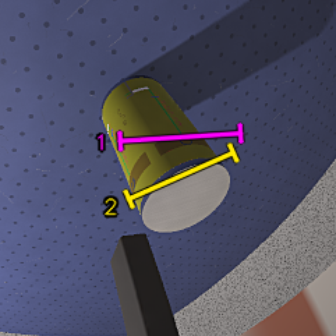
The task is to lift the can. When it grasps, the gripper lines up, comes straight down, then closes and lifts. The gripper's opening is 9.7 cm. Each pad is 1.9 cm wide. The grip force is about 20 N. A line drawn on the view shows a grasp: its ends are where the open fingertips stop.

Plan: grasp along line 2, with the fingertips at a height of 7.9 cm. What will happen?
It slips out as the fingers close.
